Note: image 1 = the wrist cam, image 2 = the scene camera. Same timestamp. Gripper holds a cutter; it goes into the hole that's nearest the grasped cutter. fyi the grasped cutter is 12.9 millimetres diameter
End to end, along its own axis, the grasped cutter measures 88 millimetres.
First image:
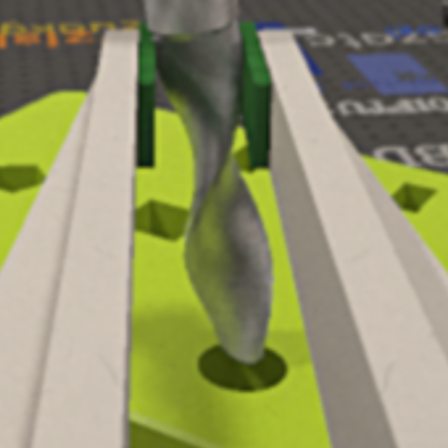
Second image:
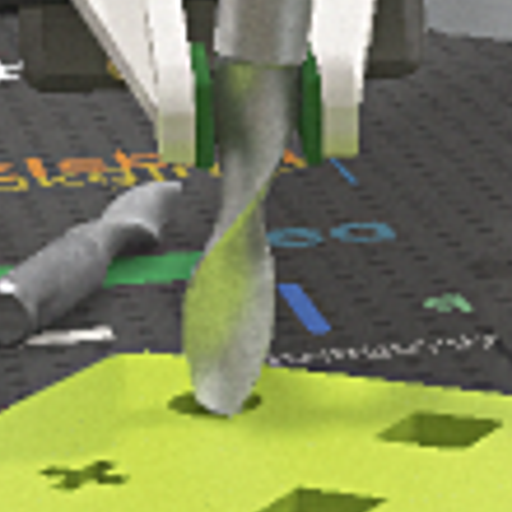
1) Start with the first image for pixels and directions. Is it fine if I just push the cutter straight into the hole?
No. Swing the cutter's top 9° right, pivoting on its bottom. Move the cutter 4 mm closer to the camera. Then guide it straight in.
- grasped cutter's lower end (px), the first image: [239, 340]
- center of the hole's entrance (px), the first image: [242, 366]
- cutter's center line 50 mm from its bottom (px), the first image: [192, 17]
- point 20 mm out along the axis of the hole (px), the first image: [245, 238]
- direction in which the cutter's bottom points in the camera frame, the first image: [0.15, 0.97, 0.18]
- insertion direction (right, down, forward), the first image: [0.00, 0.98, 0.21]
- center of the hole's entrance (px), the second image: [215, 402]
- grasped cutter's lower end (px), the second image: [217, 400]
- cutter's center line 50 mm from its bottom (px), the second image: [260, 49]
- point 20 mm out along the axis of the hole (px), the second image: [210, 263]
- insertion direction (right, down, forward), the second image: [0.02, 0.98, 0.20]
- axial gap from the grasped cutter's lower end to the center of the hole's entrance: 2 mm
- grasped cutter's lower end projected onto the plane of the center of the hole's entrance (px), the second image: [217, 411]
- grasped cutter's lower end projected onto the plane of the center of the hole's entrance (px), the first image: [239, 350]
